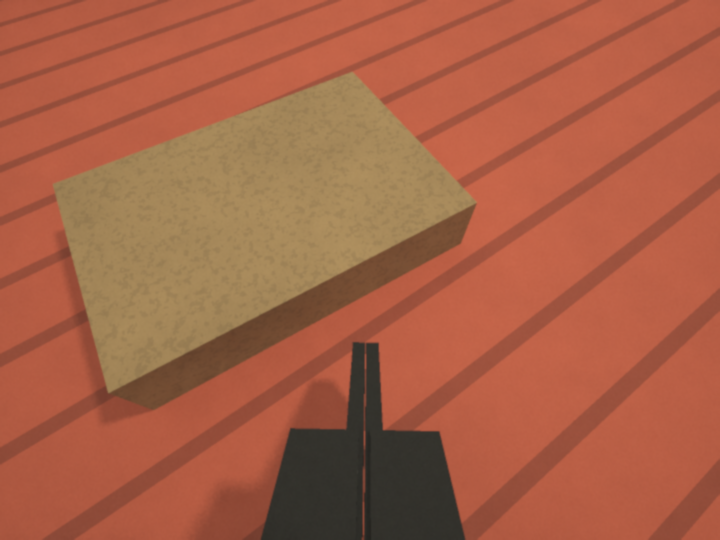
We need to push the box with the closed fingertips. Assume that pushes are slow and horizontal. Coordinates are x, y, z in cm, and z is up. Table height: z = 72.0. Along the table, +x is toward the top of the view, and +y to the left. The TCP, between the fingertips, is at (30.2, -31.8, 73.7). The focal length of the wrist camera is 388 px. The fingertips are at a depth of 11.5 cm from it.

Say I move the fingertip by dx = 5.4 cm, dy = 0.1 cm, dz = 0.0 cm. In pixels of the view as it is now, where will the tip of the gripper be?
(361, 225)

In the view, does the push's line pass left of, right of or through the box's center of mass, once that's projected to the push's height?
Right of it

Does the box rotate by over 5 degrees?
Yes
